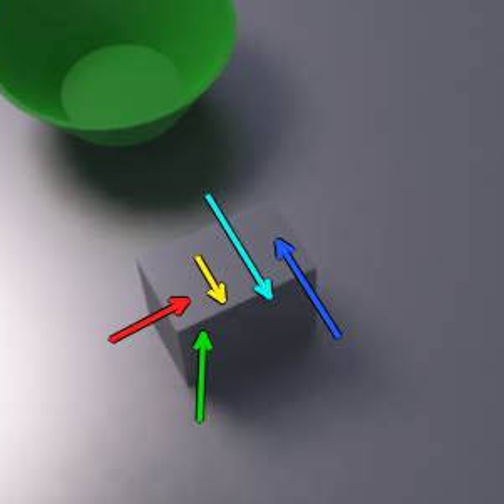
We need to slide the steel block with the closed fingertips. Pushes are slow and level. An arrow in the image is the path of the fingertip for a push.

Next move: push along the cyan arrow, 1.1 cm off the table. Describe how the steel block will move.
It slides, and turns clockwise by about 35° (seen from above).
